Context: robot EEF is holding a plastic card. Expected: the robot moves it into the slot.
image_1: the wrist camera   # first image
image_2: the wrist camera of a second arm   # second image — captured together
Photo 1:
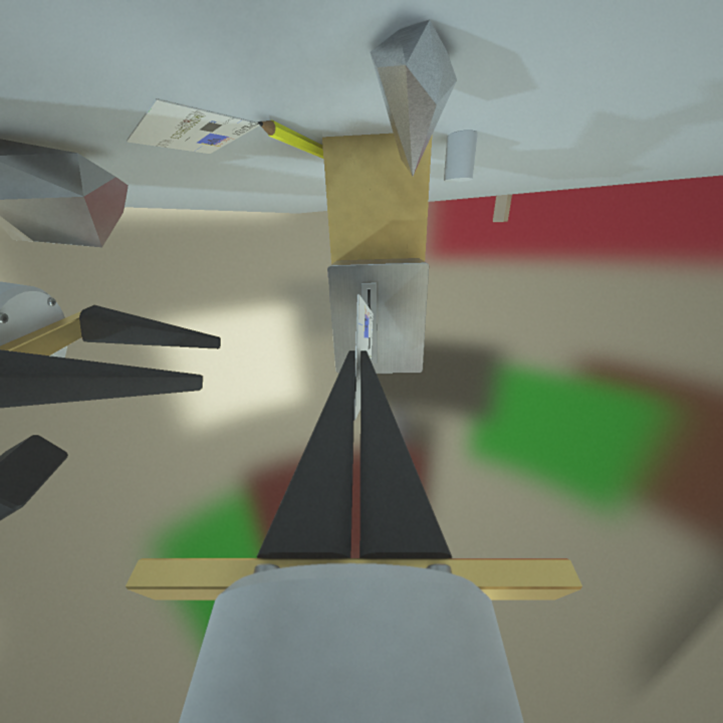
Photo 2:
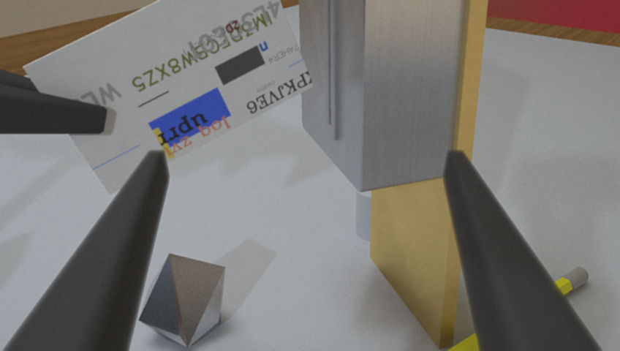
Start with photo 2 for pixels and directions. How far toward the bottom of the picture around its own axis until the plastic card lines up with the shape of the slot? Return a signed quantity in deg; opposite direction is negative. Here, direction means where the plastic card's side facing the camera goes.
-2
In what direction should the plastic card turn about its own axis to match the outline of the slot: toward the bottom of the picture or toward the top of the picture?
Up
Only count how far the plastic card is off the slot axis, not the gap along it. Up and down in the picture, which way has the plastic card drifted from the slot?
Up
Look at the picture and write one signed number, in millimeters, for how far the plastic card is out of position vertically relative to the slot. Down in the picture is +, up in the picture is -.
-14.0 mm
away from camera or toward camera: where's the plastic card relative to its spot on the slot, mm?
toward camera, 2.7 mm
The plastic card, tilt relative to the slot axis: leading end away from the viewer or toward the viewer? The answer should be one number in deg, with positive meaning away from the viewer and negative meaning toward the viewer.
-3
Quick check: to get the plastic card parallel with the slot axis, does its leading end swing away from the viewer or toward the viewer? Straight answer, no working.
Away
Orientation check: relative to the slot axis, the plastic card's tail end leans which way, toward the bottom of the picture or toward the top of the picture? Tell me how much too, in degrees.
21° down
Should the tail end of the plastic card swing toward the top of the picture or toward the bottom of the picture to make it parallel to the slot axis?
Up
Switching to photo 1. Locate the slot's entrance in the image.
(369, 326)
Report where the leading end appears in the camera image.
(370, 350)
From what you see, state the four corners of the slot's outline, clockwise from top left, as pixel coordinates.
(367, 289), (370, 289), (371, 358), (369, 358)
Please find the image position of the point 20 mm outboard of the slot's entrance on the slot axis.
(368, 334)
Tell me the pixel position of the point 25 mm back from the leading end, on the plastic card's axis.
(368, 352)
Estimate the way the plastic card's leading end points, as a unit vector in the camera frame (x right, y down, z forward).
[0.11, -0.07, 0.99]
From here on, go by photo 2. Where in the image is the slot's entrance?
(328, 57)
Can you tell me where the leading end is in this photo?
(288, 22)
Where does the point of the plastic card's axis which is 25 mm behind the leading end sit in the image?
(227, 54)
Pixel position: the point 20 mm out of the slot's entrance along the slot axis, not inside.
(277, 63)
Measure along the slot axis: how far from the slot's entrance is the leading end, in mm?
14.9 mm
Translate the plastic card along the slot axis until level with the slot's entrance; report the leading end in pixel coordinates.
(327, 19)
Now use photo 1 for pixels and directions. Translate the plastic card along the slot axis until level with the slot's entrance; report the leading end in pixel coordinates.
(371, 343)
